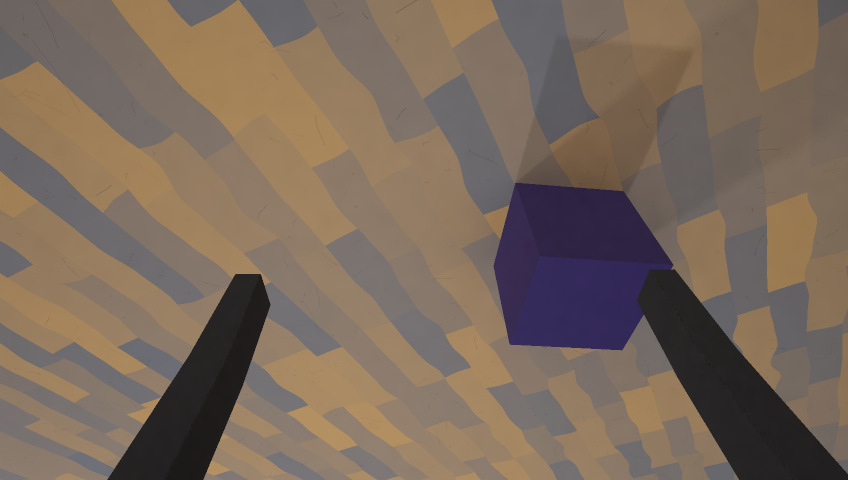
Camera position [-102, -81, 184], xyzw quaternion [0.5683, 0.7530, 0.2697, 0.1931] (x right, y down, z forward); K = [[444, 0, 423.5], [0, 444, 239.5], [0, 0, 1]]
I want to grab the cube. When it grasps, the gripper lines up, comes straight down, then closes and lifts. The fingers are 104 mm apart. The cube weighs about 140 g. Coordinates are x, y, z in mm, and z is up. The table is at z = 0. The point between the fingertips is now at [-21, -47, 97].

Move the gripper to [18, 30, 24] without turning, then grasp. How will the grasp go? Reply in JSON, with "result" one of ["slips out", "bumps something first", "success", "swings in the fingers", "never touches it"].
{"result": "success"}

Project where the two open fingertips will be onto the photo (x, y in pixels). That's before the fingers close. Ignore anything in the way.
[463, 268] and [675, 265]

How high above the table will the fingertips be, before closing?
24 mm

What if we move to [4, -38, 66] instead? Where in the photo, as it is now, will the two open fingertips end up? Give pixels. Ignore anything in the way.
[310, 282] and [593, 278]

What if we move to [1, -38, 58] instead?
[313, 262] and [589, 259]
